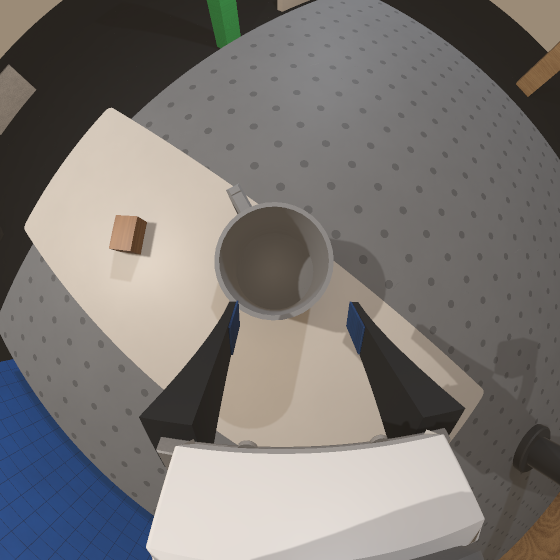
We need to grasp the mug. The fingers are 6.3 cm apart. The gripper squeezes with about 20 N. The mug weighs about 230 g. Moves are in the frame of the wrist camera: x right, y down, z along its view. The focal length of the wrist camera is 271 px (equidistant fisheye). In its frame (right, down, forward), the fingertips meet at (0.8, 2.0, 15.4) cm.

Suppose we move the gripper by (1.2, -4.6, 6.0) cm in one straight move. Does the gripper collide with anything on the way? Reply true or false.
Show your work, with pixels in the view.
Path of the gripper's tip: (294, 314) to (305, 247)
Height above the table: 11.9 cm to 6.2 cm
Nothing is in the way.
Answer: false

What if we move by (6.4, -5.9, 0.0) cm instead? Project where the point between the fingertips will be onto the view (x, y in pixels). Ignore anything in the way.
(396, 216)

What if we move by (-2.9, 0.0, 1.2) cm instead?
(246, 311)
